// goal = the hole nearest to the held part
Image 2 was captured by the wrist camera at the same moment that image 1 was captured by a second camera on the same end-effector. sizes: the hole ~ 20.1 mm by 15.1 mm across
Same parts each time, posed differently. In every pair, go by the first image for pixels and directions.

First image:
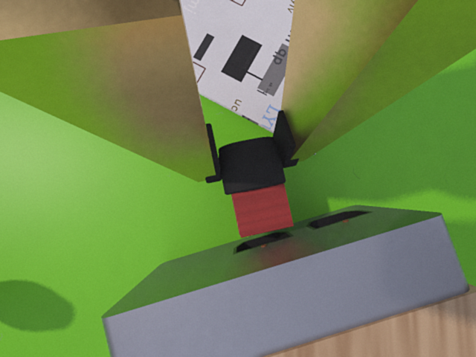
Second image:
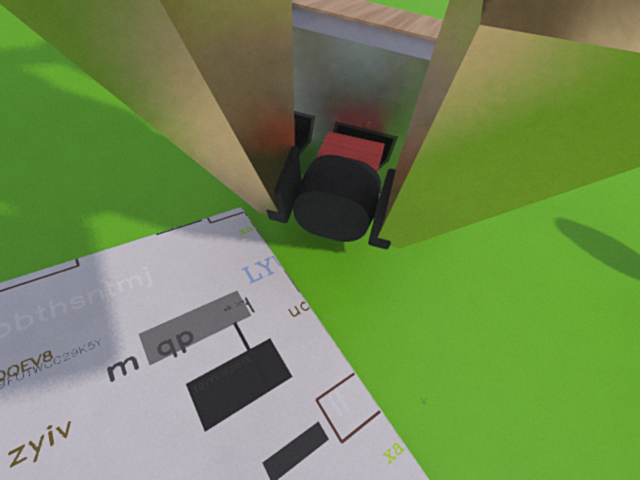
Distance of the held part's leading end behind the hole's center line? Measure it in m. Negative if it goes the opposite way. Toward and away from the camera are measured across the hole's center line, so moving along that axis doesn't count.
+0.001
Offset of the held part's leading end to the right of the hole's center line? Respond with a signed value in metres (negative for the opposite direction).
+0.002
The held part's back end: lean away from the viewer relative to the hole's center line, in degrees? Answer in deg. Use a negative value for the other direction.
0
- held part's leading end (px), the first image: (264, 229)

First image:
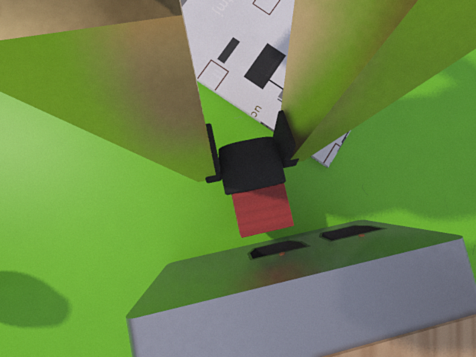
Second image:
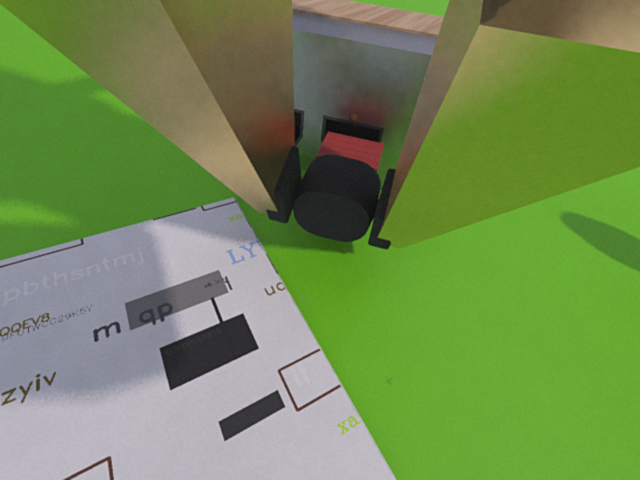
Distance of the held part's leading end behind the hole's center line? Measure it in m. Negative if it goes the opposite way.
0.000
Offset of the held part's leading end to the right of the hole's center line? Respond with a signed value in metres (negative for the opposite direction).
-0.003
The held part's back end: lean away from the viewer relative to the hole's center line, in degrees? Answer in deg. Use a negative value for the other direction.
0
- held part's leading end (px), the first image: (264, 229)

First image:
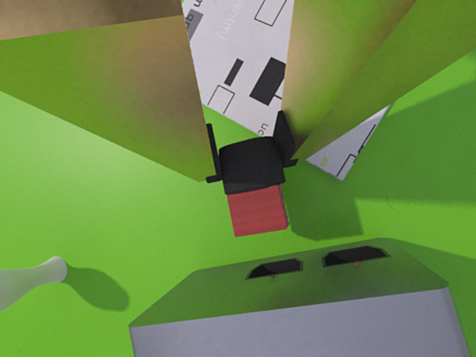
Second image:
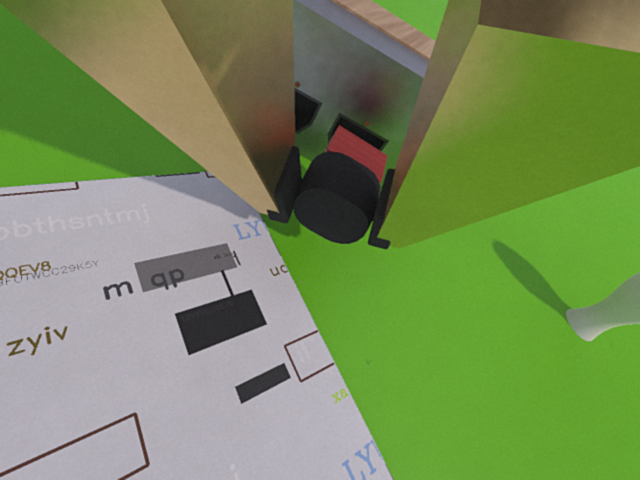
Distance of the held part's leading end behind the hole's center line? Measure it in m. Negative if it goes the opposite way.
-0.006
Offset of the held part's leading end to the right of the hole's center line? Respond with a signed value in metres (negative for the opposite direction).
-0.001
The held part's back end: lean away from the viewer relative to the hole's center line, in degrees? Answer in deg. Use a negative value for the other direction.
0
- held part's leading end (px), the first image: (264, 229)

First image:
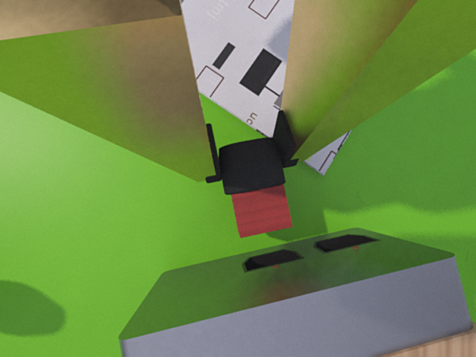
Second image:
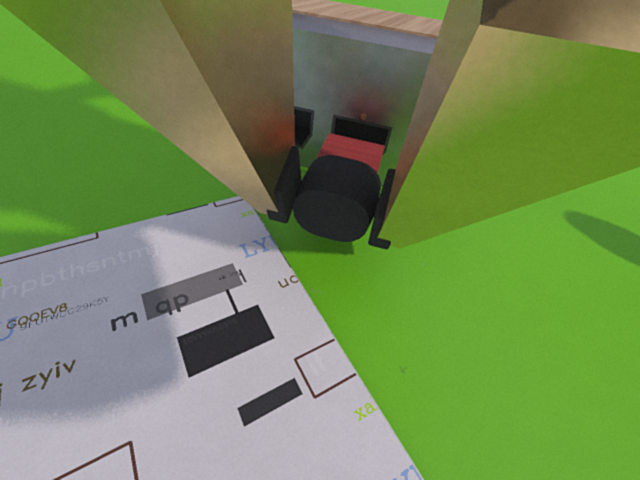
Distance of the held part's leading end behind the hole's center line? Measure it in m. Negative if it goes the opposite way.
0.000
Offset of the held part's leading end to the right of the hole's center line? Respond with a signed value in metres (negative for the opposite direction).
0.000
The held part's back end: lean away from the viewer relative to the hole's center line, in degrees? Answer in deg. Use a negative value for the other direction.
0
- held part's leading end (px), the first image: (263, 229)
